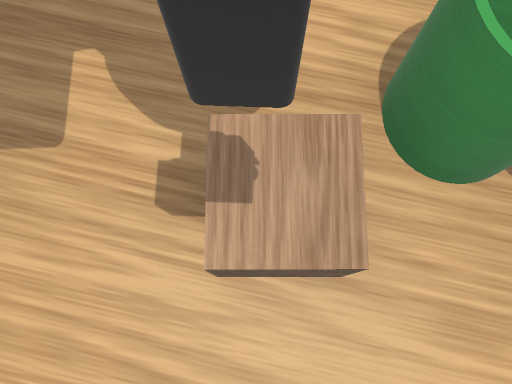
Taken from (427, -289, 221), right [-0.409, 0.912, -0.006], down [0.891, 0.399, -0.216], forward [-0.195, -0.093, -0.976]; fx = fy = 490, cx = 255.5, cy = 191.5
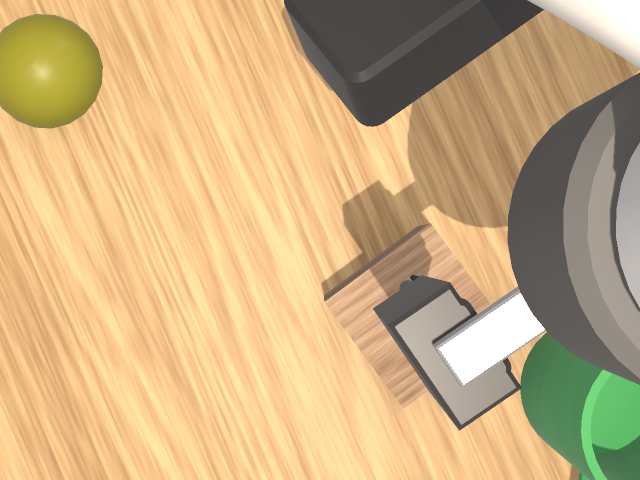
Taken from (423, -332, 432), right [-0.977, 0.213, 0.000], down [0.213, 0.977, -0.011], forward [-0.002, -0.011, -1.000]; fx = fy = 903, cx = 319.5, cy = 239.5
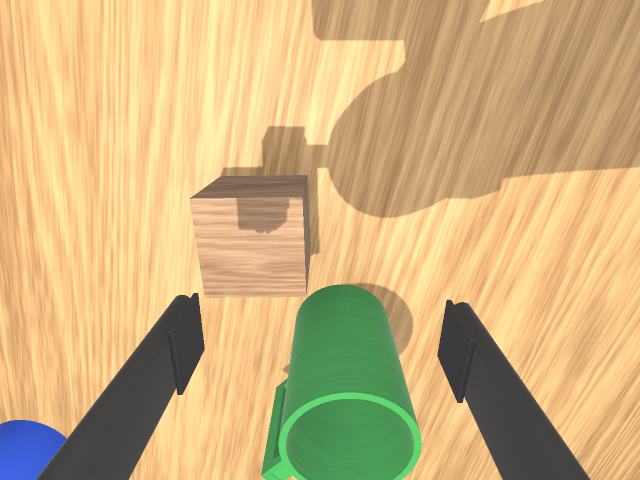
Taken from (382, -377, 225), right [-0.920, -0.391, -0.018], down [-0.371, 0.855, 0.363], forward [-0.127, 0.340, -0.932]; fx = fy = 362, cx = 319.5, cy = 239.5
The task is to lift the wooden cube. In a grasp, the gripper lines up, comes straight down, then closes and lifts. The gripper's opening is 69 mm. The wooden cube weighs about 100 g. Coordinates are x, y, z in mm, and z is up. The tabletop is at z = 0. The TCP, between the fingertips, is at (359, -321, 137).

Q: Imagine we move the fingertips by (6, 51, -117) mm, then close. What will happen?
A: A finger hits the wooden cube on the way in.

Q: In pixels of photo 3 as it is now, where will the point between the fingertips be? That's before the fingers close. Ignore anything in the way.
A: (283, 277)

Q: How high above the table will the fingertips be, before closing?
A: 20 mm

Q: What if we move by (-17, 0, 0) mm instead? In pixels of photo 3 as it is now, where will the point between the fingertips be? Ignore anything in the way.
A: (373, 344)

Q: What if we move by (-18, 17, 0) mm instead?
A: (352, 386)

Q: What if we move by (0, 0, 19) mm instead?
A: (320, 369)

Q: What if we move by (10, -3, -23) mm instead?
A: (298, 269)
